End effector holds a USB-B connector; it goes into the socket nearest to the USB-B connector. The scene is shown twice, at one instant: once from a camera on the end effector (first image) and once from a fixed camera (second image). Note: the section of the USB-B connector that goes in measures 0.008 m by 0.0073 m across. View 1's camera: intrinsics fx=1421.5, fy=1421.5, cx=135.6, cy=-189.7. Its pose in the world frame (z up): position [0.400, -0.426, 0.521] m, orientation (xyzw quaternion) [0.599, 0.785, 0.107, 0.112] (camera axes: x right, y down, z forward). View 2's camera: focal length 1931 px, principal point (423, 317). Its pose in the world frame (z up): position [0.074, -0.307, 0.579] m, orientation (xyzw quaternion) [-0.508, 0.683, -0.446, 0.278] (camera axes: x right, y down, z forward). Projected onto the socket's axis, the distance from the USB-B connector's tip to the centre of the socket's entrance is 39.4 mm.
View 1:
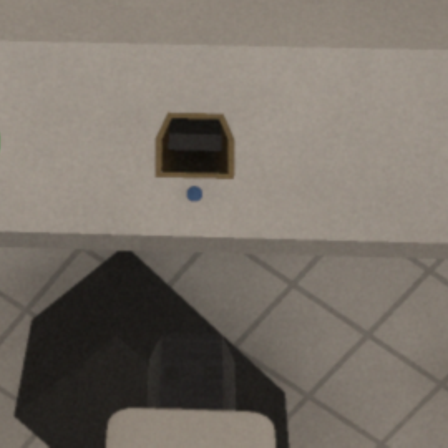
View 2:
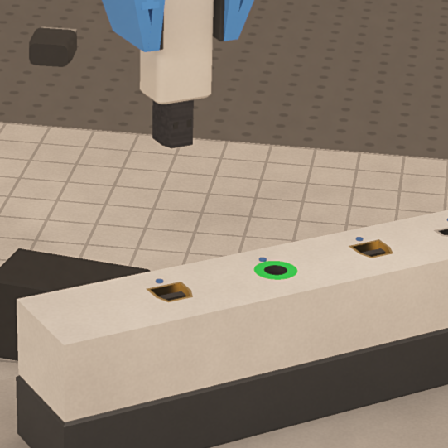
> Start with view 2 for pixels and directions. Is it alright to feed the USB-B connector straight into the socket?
Yes. It's lined up and straight, so slide it straight in.
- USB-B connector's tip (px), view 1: (191, 364)
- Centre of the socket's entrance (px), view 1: (195, 145)
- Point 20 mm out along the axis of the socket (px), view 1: (193, 243)
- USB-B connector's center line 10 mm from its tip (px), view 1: (190, 441)
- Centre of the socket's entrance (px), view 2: (172, 292)
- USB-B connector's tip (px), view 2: (174, 141)
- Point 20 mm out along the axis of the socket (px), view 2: (173, 217)
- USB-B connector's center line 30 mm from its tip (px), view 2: (176, 18)
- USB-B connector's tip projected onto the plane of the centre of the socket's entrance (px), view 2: (172, 292)
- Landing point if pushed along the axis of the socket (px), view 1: (195, 145)

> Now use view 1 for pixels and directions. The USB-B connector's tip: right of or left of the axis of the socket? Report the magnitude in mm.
0 mm
